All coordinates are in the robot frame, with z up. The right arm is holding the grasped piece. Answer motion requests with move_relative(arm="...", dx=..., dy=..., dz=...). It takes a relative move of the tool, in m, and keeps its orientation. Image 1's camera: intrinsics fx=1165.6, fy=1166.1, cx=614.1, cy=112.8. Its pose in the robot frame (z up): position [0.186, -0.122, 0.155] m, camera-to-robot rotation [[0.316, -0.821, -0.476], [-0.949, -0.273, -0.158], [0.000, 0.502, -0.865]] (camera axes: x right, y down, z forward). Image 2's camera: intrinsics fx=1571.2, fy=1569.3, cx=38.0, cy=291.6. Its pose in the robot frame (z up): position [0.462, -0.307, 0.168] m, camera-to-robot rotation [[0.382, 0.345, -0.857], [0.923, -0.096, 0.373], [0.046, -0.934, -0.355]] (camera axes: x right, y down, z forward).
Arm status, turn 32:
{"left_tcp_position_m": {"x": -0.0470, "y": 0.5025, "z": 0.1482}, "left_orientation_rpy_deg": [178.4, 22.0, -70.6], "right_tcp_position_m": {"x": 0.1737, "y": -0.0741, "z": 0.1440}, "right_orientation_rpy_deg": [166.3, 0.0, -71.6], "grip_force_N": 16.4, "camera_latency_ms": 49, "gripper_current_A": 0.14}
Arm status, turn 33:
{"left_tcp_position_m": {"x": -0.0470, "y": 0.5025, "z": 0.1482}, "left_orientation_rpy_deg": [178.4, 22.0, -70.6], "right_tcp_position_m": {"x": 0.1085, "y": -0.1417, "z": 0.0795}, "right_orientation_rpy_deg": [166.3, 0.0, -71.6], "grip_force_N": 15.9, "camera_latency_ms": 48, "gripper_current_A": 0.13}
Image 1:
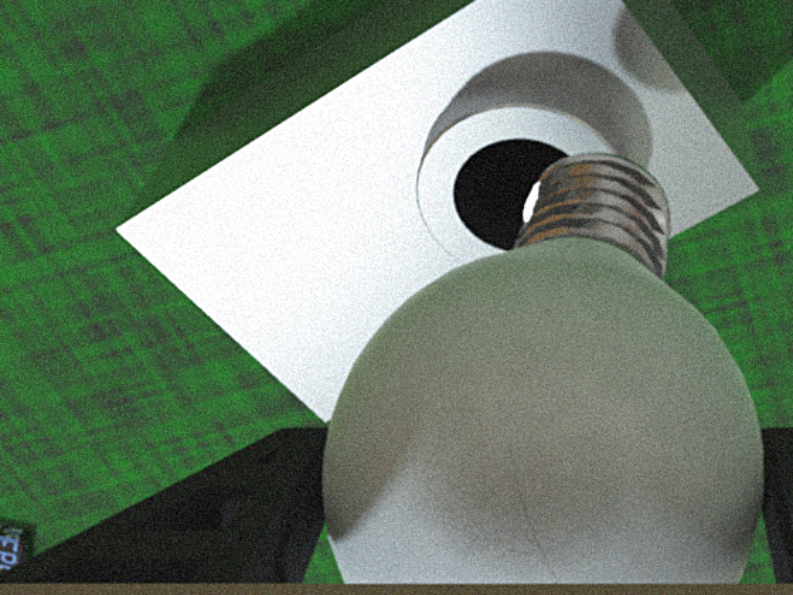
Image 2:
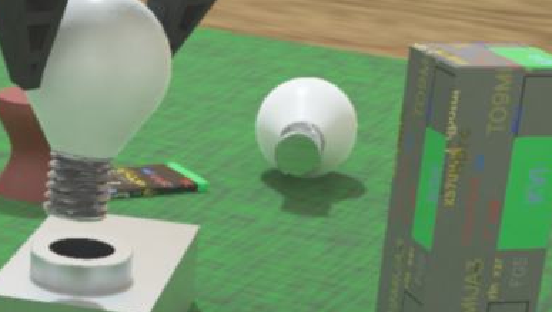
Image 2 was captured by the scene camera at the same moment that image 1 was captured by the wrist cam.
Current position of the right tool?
{"x": 0.1085, "y": -0.1417, "z": 0.0795}
